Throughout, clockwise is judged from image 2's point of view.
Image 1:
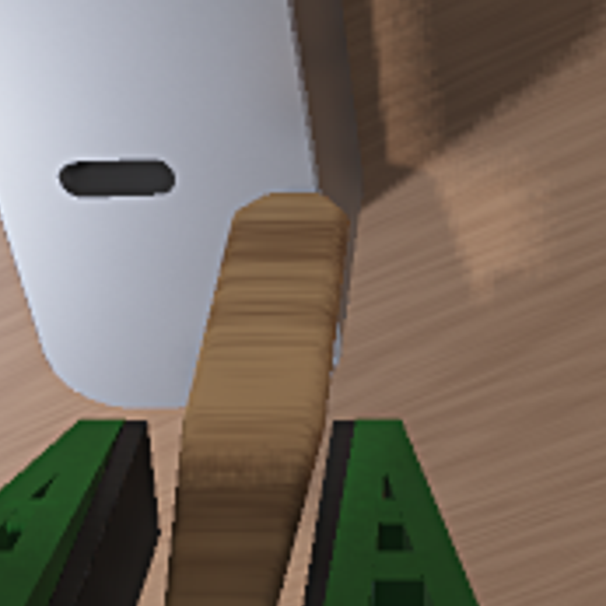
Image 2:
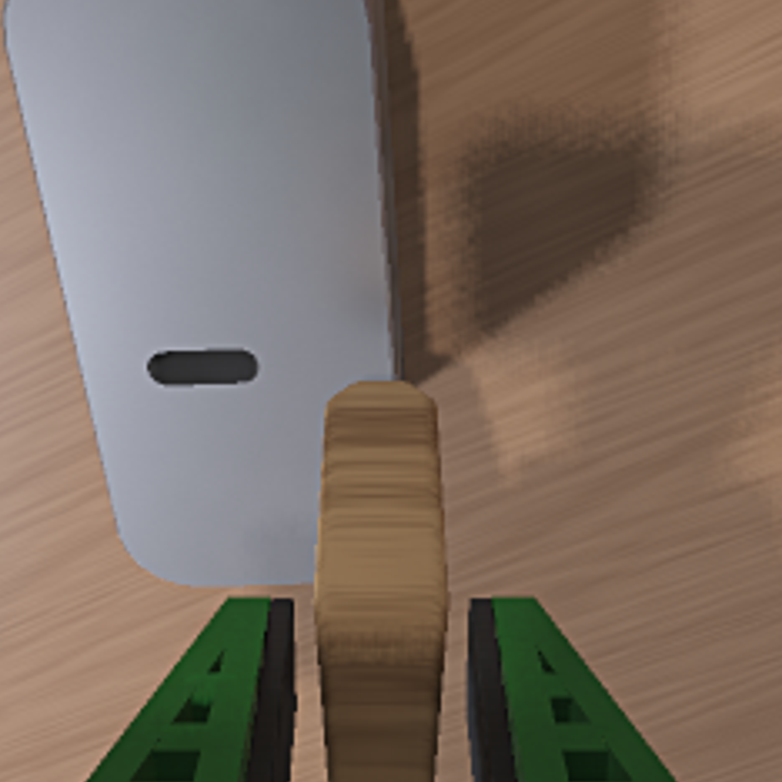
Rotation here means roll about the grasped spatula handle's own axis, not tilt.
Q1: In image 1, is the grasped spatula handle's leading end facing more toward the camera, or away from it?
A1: away
